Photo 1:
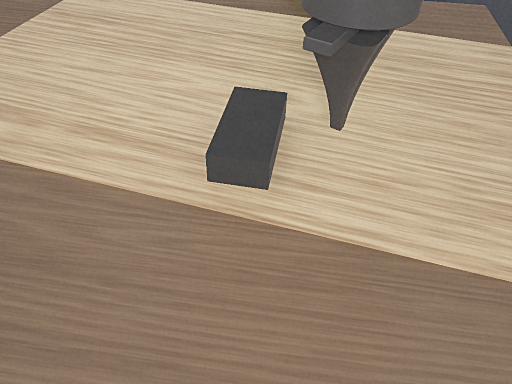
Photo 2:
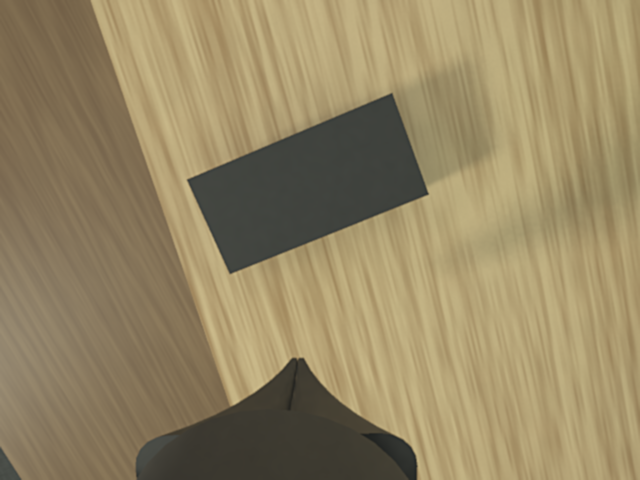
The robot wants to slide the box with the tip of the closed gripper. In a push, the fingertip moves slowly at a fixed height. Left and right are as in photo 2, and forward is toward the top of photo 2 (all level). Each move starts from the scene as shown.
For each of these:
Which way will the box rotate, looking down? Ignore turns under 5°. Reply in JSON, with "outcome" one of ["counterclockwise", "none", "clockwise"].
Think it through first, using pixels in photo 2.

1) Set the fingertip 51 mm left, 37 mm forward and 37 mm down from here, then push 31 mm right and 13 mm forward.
Center of mass: (308, 186)
Path: (184, 244) to (255, 215)
Looking along the push, its line passes 3 mm right of the center of mass.
That leaves almost no lever to turn it.
Answer: {"outcome": "none"}

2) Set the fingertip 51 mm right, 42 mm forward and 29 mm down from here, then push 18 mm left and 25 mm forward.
Center of mass: (308, 186)
Path: (427, 236) to (384, 175)
Looking along the push, its line passes 27 mm right of the center of mass.
Pushing on the right turns it counterclockwise.
Answer: {"outcome": "counterclockwise"}

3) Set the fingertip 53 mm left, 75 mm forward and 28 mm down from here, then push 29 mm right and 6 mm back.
Center of mass: (308, 186)
Path: (166, 155) to (240, 171)
The line of the push goes through the center of mass.
The fingertip meets that side 56° from head-on, so it slides along it, and the force ends up right of the center of mass.
That turns it counterclockwise.
Answer: {"outcome": "counterclockwise"}

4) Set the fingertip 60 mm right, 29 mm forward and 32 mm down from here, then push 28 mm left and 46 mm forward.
Center of mass: (308, 186)
Path: (443, 265) to (380, 154)
Looking along the push, its line passes 31 mm right of the center of mass.
Pushing on the right turns it counterclockwise.
Answer: {"outcome": "counterclockwise"}

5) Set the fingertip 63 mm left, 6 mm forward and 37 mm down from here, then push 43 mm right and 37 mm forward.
Center of mass: (308, 186)
Path: (161, 312) to (256, 231)
The line of the push goes through the center of mass.
That leaves almost no lever to turn it.
Answer: {"outcome": "none"}

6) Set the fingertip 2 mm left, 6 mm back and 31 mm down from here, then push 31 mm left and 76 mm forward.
Center of mass: (308, 186)
Path: (298, 344) to (220, 166)
Looking along the push, its line passes 30 mm left of the center of mass.
Pushing on the left turns it clockwise.
Answer: {"outcome": "clockwise"}
